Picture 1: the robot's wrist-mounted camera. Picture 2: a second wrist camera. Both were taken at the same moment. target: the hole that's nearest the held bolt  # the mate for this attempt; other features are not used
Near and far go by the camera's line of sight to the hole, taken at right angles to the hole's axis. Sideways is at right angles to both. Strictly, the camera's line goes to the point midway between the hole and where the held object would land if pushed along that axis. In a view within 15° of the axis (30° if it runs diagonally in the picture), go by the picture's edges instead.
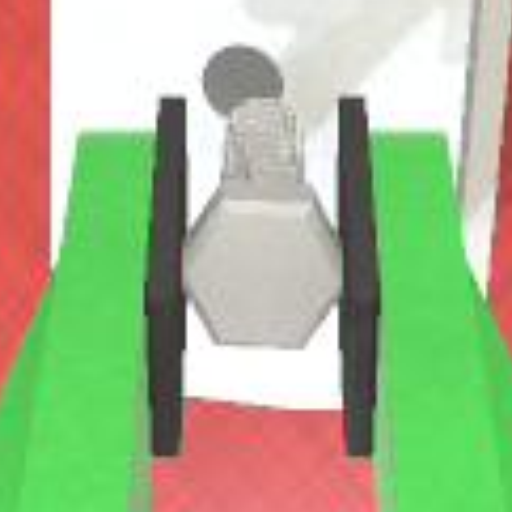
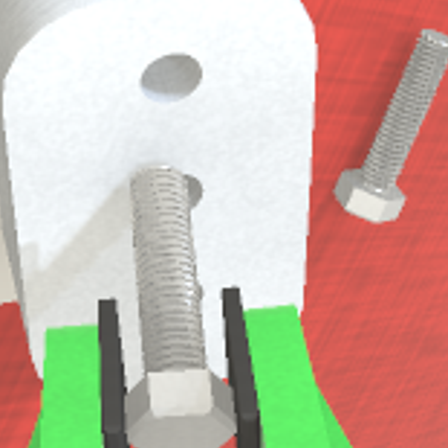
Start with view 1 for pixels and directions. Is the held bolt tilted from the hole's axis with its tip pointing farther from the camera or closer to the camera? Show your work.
Tip at [262, 134]
30 mm back along its center line: [262, 278]
If it were straight, that would be at [179, 320]
The difference has a component of 69.1 px closer to the camera
At about 14.63 px/mm, that's 69.1 / 14.63 = 4.7 mm
Its tail end leans asin(4.7 / 30) = 9° that way, so its tip points farther from the camera
=> Farther

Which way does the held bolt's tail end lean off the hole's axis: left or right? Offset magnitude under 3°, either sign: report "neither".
Right

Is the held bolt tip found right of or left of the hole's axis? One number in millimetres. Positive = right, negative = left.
3.0

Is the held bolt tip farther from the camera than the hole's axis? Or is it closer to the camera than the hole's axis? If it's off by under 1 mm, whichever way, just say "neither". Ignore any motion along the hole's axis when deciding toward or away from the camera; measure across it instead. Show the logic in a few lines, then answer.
View 1: tip at [262, 134], hole at [242, 84]
View 2: tip at [157, 182], hole at [174, 196]
Let g be the gap along the axis, d the offset away from view 1's camera, and s the offset to the right in view 1
s ≈ 3.0 mm
In view 1 it looks 2.6 mm out along the axis: 0.39 g + 0.92 d - 0.02 s = 2.6
In view 2 it looks -1.9 mm out along the axis: 0.73 g - 0.57 d - 0.38 s = -1.9
Solving: g = 0.9 mm, d = 2.5 mm
=> Farther
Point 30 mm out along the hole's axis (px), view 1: [154, 258]
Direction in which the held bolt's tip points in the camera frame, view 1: [0.00, -0.27, 0.96]
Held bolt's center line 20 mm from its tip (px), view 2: [173, 346]
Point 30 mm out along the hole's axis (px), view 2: [254, 420]
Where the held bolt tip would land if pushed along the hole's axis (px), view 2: [155, 175]
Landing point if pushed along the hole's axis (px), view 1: [264, 129]
